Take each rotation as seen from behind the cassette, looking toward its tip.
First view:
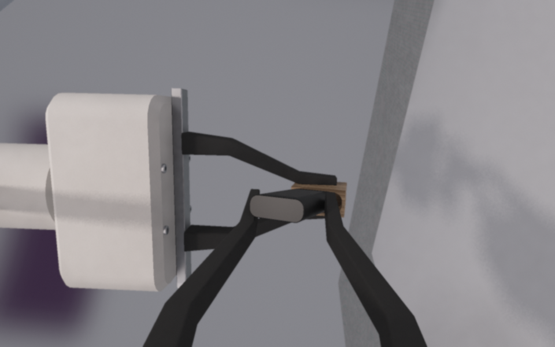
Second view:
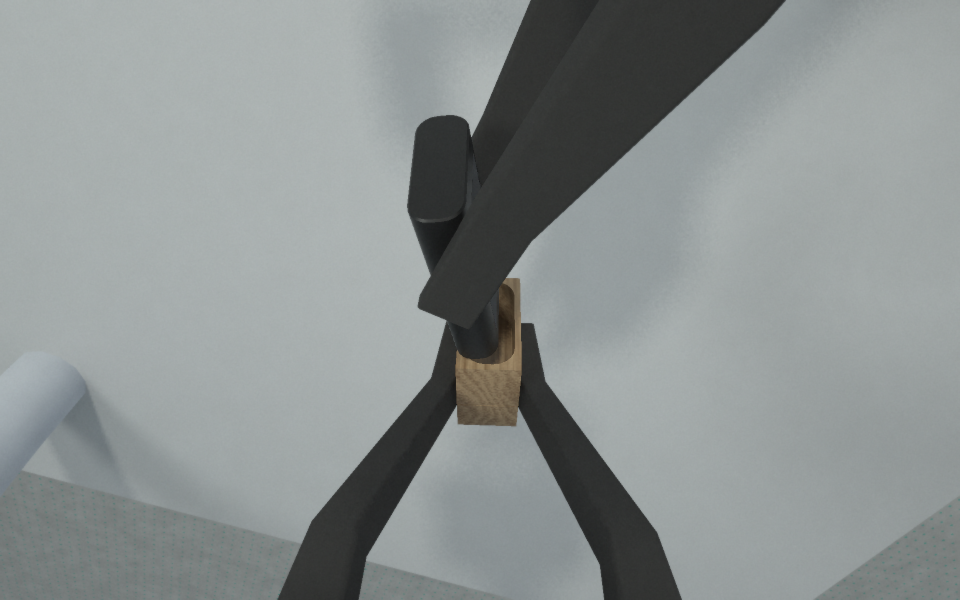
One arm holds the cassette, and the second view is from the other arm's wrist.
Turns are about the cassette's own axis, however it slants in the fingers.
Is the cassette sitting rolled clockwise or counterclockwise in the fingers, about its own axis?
Clockwise
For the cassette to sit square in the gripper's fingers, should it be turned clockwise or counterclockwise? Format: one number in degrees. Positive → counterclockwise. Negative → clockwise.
2
